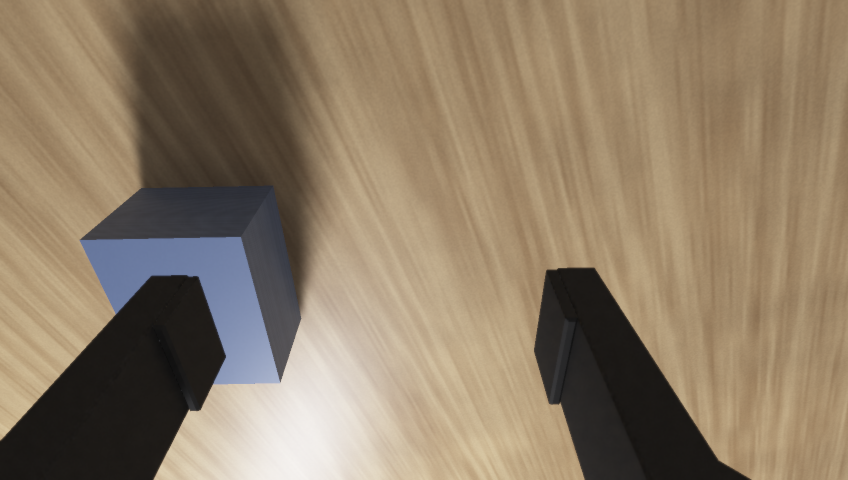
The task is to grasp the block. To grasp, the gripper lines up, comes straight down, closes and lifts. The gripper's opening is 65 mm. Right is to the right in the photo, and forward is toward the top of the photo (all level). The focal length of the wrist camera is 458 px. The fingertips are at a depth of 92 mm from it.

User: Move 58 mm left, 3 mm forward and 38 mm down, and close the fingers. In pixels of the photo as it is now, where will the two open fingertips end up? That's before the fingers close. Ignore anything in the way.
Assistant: (49, 214) and (292, 209)

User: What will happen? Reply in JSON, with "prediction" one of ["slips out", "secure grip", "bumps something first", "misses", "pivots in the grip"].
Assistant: {"prediction": "secure grip"}
